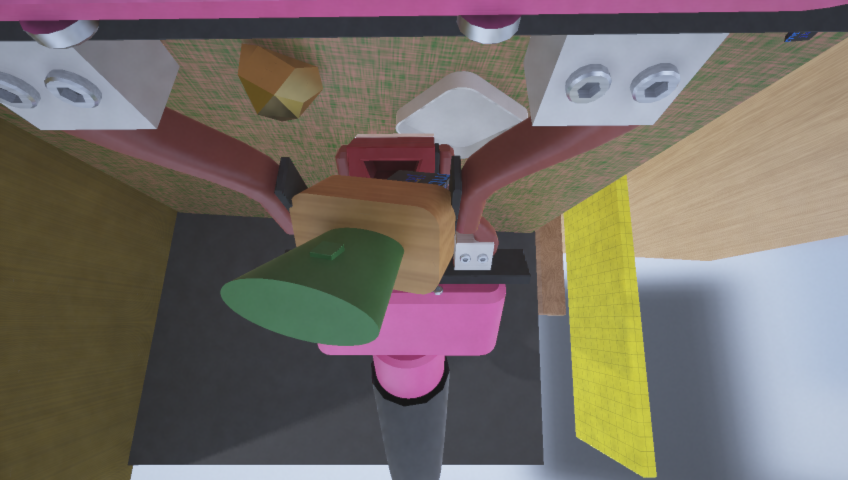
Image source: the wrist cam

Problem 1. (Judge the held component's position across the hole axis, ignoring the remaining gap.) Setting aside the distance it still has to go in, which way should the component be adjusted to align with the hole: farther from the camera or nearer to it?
Farther

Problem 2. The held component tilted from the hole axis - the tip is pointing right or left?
right

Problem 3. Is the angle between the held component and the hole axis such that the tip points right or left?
right

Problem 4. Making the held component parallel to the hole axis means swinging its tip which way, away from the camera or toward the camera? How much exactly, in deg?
3° away

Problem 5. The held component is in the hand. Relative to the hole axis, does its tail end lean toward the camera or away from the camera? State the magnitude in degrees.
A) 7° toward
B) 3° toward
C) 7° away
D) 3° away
D

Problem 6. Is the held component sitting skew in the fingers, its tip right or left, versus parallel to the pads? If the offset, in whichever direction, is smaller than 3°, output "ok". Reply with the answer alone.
right
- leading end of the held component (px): (425, 181)
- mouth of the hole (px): (391, 171)
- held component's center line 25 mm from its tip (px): (396, 210)
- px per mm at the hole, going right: 2.9
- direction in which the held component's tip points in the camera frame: [0.31, -0.44, 0.84]
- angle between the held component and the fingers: 52°
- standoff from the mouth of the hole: 13.0 mm
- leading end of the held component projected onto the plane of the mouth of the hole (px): (425, 169)
